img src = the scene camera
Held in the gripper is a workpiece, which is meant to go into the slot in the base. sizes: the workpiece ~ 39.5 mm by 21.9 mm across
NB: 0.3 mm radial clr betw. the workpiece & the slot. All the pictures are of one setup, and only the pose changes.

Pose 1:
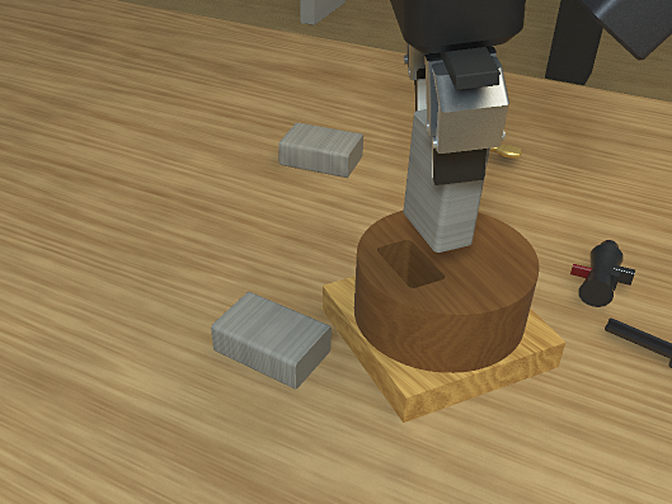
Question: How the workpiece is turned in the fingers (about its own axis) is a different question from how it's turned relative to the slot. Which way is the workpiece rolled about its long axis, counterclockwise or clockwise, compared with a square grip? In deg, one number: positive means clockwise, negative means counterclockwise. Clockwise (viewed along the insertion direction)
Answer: -18

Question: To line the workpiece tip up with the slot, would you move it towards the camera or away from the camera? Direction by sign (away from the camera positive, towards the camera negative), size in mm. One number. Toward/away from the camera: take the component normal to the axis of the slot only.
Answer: 3.1

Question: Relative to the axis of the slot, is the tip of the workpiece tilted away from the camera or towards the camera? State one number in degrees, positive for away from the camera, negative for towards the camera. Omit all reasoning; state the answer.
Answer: 2

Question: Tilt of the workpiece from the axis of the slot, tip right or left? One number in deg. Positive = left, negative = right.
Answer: 1

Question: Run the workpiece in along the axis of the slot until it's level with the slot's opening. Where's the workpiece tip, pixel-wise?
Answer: (431, 268)

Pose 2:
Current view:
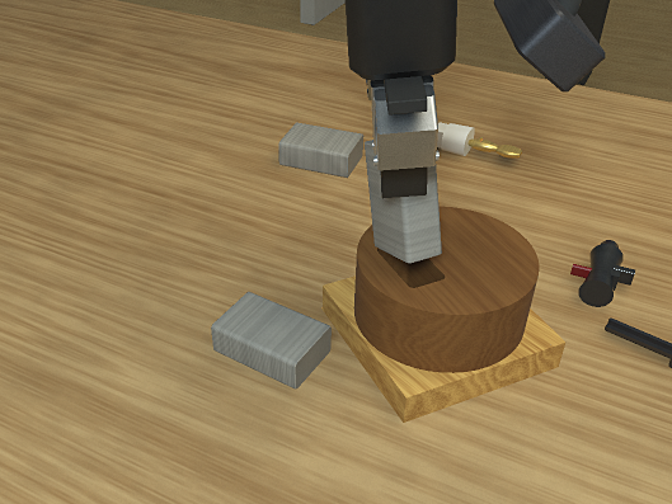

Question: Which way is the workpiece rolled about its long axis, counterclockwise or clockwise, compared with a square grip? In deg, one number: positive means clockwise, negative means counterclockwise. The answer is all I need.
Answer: -27

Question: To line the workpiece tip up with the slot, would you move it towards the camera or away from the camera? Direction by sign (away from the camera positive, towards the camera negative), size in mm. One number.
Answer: -2.3

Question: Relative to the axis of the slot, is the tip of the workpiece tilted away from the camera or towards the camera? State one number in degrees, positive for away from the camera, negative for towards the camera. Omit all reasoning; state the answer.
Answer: -16

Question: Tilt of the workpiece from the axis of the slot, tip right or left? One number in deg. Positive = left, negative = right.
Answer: -10

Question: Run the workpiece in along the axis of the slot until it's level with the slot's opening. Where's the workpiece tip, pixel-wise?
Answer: (406, 260)

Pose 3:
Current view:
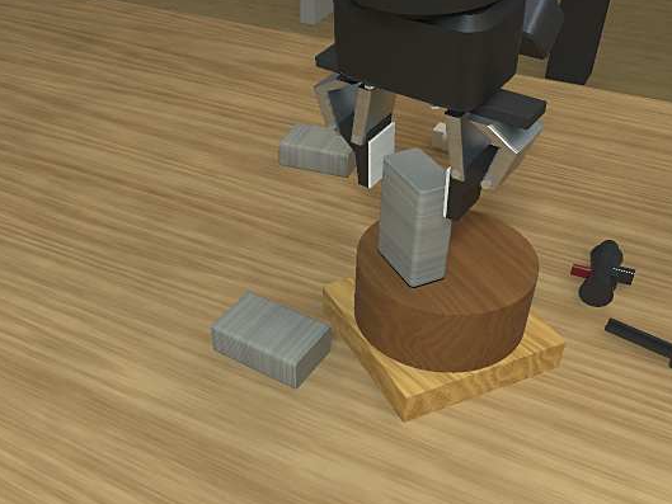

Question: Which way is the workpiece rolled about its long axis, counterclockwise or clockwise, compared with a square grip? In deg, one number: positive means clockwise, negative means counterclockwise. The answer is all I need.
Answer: 28

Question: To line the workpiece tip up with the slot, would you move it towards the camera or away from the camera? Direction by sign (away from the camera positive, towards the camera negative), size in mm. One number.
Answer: -0.1

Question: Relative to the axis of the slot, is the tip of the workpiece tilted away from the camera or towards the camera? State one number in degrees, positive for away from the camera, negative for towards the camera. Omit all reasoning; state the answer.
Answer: 0

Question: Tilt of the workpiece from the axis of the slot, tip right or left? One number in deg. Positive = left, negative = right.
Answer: 0

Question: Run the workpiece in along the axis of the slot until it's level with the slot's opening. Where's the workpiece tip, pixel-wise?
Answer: (410, 262)

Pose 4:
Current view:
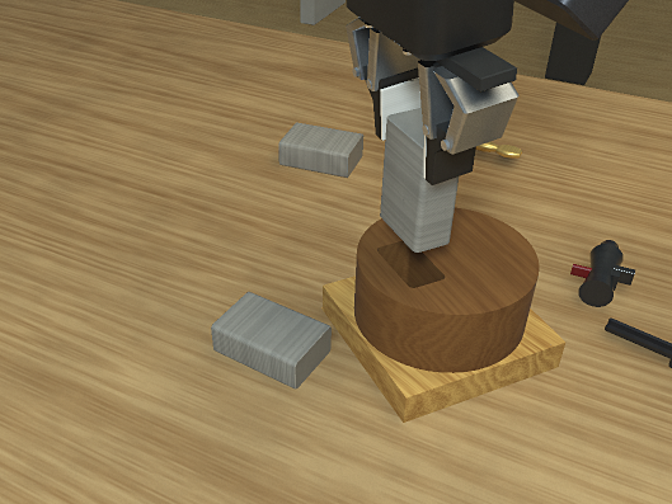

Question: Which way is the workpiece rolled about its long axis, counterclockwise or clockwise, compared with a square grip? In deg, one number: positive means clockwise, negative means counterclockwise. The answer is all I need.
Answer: 0

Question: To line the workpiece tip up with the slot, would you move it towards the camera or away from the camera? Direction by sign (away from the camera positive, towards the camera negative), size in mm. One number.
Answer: 0.0

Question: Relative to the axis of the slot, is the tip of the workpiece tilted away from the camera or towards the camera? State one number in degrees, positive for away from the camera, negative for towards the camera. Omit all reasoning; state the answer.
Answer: 0

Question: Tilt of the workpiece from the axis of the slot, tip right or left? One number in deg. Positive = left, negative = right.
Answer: 0

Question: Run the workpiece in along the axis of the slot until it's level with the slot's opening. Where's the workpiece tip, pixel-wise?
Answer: (410, 262)
